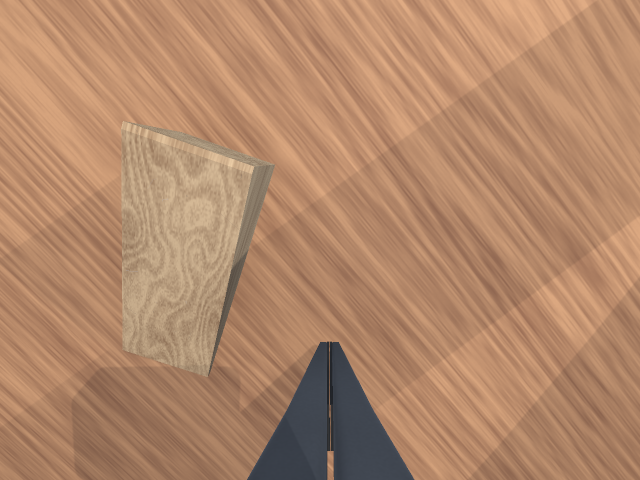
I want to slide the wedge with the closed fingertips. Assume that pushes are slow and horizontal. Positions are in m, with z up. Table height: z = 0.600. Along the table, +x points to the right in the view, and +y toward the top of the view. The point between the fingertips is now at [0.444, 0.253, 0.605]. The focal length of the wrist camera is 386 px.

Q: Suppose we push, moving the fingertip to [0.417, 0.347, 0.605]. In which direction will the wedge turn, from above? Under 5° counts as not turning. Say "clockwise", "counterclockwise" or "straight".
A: counterclockwise

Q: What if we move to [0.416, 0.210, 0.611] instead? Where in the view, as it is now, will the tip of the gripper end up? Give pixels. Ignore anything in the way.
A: [258, 469]
